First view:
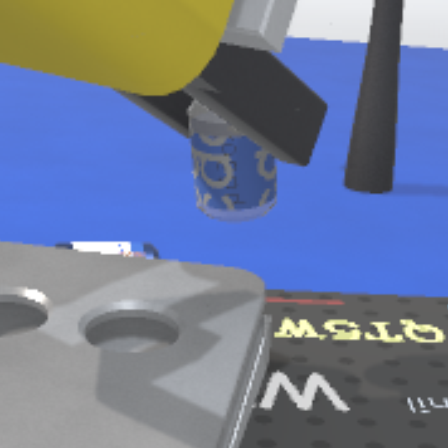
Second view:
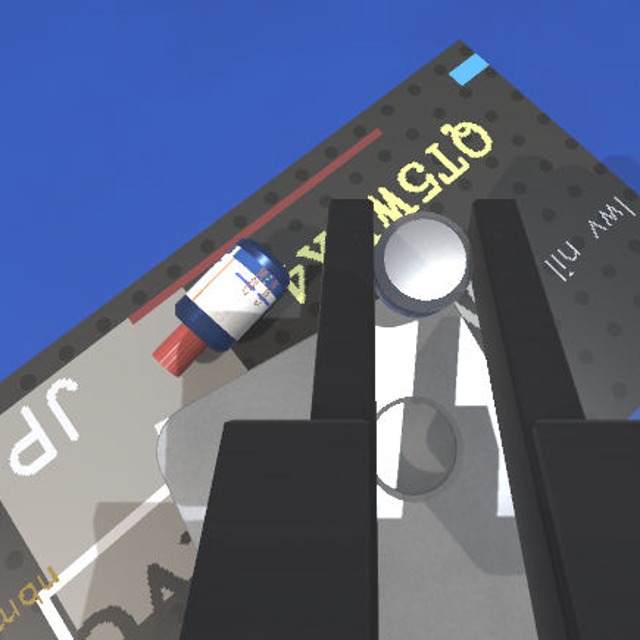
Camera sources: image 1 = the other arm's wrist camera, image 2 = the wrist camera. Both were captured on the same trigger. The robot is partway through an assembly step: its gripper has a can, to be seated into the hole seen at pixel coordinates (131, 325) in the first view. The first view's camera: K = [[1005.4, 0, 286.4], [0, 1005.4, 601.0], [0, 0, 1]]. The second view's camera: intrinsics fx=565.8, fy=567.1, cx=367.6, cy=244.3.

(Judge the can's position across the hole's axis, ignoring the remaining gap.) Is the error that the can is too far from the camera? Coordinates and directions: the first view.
Yes
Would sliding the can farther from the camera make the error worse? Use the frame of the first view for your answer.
Yes
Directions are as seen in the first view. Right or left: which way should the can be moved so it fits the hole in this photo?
left
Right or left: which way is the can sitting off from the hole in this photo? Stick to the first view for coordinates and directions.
right
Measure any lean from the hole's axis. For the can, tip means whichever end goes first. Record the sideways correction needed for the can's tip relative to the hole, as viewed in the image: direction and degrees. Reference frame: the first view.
Left, 4.9°
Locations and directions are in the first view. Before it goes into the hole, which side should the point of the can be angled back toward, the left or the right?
It should be angled back toward the left.
